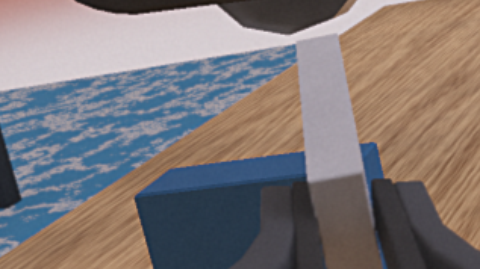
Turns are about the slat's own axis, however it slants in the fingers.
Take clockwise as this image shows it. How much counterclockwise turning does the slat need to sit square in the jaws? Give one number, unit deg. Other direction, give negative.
-10
